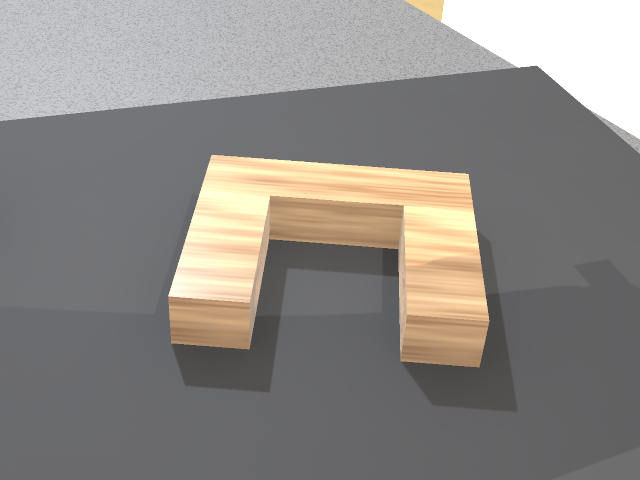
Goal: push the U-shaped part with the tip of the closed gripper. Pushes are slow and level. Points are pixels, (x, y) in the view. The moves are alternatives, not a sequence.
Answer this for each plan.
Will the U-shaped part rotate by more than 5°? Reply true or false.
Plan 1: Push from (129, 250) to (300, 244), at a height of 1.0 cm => false
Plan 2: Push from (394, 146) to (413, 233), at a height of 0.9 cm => true
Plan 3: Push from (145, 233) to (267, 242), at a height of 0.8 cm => false
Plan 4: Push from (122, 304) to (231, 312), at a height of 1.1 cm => true
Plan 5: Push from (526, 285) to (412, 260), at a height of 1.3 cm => false
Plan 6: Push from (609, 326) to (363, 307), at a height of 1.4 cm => true
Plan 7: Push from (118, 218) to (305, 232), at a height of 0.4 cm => true
